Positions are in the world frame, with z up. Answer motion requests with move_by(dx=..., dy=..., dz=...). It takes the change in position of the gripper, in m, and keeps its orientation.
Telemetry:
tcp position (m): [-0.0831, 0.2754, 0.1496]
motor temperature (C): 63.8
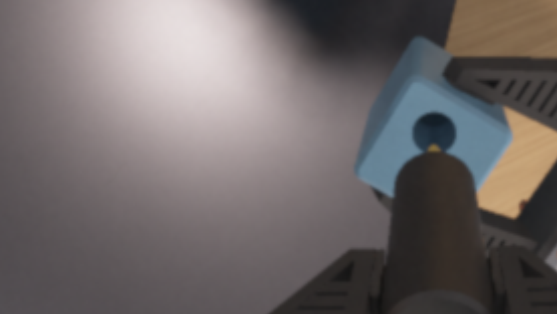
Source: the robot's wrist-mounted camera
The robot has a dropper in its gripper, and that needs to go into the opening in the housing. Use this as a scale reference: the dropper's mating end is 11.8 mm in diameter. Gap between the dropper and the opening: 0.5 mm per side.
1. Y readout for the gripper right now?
0.2754
